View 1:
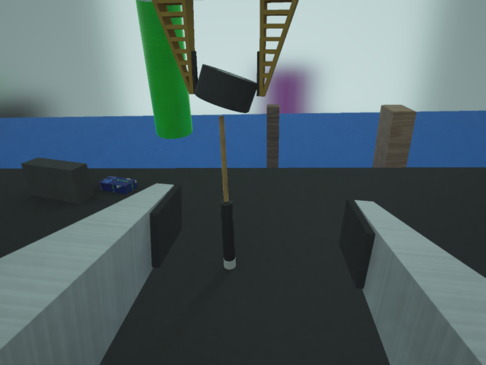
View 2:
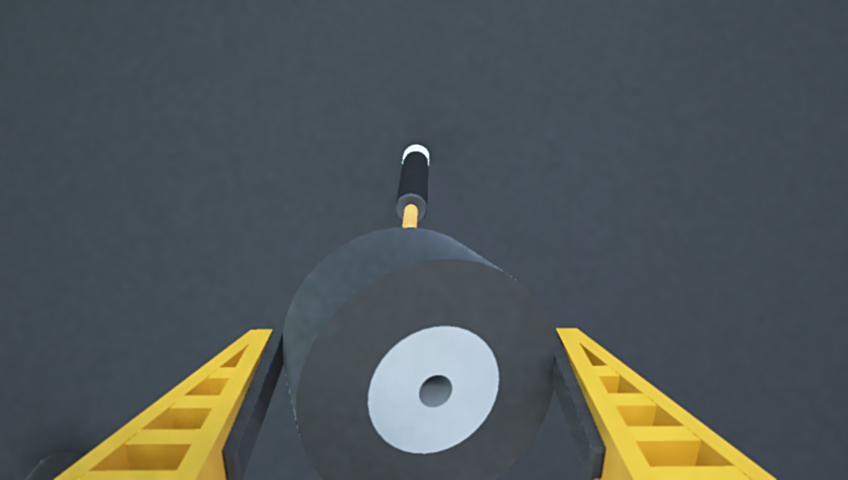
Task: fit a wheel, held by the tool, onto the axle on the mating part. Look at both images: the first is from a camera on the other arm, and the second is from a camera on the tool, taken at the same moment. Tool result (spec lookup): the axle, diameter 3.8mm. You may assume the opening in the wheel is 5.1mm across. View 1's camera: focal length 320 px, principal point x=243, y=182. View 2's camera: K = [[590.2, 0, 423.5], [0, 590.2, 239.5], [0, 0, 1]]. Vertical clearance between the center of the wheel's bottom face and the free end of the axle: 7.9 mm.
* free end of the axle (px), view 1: x=221, y=115
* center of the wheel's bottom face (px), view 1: x=221, y=103
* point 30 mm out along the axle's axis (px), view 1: x=218, y=69
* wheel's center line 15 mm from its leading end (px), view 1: x=228, y=81
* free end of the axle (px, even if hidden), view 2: x=399, y=326
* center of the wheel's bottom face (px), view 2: x=396, y=335
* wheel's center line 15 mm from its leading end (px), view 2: x=424, y=374
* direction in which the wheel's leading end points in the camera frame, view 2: [-0.32, -0.24, 0.92]
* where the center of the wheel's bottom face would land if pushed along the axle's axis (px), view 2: x=399, y=313
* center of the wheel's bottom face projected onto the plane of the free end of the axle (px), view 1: x=222, y=114
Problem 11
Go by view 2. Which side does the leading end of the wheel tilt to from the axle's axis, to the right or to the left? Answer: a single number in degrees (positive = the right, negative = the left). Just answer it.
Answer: -18
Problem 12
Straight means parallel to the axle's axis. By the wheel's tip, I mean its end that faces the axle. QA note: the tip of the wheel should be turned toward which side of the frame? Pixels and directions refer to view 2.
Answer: Right
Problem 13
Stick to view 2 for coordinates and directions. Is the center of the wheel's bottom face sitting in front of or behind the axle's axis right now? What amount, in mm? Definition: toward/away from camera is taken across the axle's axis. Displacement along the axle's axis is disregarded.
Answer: in front, 3 mm
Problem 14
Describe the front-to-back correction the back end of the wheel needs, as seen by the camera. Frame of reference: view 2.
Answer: Leaning away from the camera
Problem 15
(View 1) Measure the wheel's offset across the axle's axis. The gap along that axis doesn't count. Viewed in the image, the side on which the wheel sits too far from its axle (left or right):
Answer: Right
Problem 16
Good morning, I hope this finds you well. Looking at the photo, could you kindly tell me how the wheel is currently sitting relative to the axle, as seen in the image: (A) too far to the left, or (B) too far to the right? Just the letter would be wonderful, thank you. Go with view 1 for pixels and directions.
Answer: B
